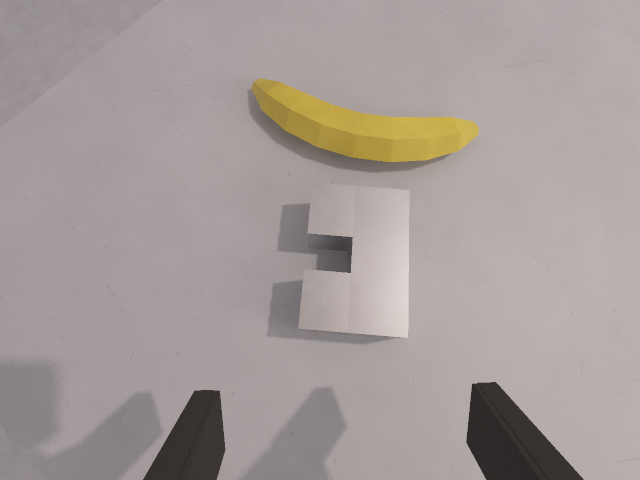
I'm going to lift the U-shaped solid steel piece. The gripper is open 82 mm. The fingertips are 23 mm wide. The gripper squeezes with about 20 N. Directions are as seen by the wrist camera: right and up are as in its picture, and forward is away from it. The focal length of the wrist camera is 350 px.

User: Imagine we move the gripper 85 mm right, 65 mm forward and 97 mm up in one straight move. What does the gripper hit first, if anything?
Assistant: Nothing
